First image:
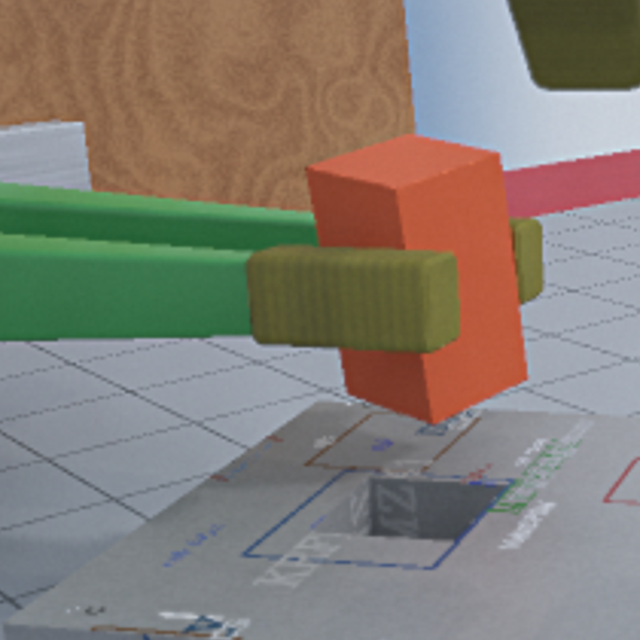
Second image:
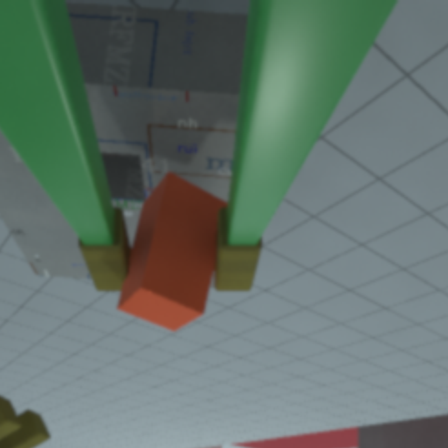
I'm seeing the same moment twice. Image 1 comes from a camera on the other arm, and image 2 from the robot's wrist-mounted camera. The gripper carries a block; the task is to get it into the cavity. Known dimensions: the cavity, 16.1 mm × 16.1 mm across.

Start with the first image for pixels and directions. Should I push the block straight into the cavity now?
No. Swing the block's back end 3° right and 6° to the far side, pivoting on its leading end. Twist it 28° counterclockwise, as seen from its back end. Shift the block 4.3 mm left and 18.0 mm to the near side. Then push it straight in.
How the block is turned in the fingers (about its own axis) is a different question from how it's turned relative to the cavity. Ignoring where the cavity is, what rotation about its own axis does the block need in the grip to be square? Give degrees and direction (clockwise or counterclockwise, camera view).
28° counterclockwise
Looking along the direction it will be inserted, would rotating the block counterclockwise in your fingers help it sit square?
Yes
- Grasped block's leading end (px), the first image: (438, 387)
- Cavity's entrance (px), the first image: (409, 507)
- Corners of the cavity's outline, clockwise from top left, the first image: (305, 531), (369, 477), (507, 485), (454, 541)
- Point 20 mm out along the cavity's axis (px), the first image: (390, 323)
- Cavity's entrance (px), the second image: (109, 176)
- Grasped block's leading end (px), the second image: (184, 202)
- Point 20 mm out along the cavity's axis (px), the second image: (99, 255)
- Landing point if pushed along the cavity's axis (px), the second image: (186, 173)
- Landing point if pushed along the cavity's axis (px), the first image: (444, 448)
